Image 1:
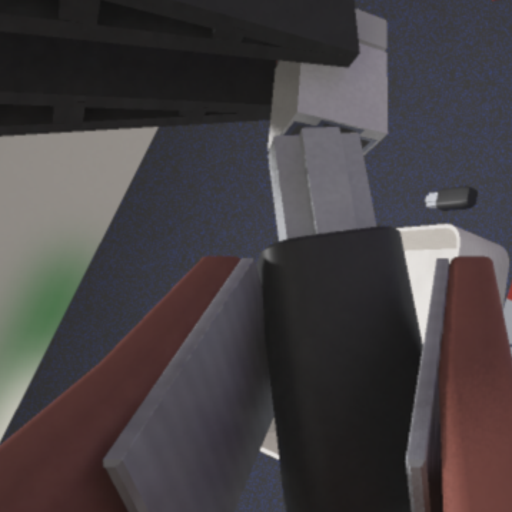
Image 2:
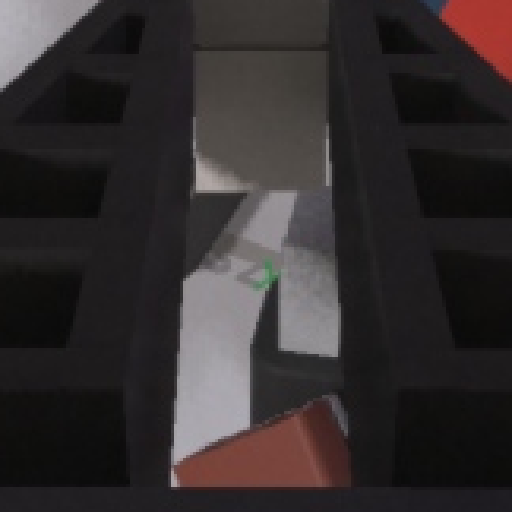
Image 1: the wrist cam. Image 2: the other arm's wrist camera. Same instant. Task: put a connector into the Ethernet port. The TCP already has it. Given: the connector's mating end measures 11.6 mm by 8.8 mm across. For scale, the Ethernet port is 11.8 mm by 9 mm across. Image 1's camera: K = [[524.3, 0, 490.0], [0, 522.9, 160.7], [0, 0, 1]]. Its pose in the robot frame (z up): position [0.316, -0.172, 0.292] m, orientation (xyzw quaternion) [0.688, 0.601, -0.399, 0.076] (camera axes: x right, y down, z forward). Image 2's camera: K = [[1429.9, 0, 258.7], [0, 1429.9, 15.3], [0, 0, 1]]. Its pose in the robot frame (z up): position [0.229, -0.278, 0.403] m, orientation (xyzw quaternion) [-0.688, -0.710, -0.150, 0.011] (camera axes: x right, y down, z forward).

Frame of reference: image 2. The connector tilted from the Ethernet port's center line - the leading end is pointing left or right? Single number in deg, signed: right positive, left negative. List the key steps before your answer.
Leading end at [320, 216]
20 mm back along its center line: [315, 352]
If it were straight, that would be at [317, 374]
The difference has a component of 1.6 px left
At about 8.65 px/mm, that's 1.6 / 8.65 = 0.2 mm
Its tail end leans asin(0.2 / 20) = 1° that way, so its leading end points right
Final answer: 1
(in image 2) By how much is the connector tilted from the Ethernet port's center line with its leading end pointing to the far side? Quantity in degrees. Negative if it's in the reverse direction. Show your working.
Leading end at [320, 216]
20 mm back along its center line: [315, 352]
If it were straight, that would be at [317, 374]
The difference has a component of 18.5 px to the far side
At about 4.74 px/mm, that's 18.5 / 4.74 = 3.9 mm
Its tail end leans asin(3.9 / 20) = 11° that way, so its leading end points to the near side
Final answer: -11
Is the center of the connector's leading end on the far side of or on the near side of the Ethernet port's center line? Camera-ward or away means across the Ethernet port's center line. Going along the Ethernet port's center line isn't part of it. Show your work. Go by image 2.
Image 2: leading end at [320, 216], Ethernet port at [260, 163]
Image 1: leading end at [313, 143], Ethernet port at [327, 142]
Let g be the gap along the axis, d the offset away from image 2's camera, and s the offset to the right in image 2
s ≈ 6.6 mm
In image 2 it looks 5.8 mm out along the axis: 0.91 g - 0.41 d + 0.01 s = 5.8
In image 1 it looks -1.9 mm across the axis (right is positive): 0.94 d + 0.33 s = -1.9
Solving: g = 4.3 mm, d = -4.3 mm
Final answer: Near side
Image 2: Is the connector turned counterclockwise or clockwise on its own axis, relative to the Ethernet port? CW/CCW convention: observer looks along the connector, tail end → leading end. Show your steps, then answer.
Across its leading end, its midline runs from [280, 211] to [359, 221]
Matched to the Ethernet port, that would run from [280, 216] to [360, 216]
So it's rolled about 11° counterclockwise
Final answer: Counterclockwise
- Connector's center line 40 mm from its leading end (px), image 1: [361, 442]
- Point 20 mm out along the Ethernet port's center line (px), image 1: [322, 263]
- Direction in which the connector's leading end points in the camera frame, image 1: [-0.24, -0.92, 0.30]
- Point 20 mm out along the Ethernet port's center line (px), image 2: [260, 320]
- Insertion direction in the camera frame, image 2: [0.00, -0.95, -0.32]
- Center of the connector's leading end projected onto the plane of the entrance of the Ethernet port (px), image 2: [320, 180]
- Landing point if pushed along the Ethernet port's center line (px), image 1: [315, 117]
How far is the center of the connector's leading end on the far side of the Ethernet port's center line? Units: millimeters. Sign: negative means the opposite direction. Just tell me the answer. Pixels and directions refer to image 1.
-7.7
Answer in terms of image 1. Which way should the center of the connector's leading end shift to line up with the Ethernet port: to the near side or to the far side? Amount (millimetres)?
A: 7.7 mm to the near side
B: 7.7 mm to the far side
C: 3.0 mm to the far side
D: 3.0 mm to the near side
B
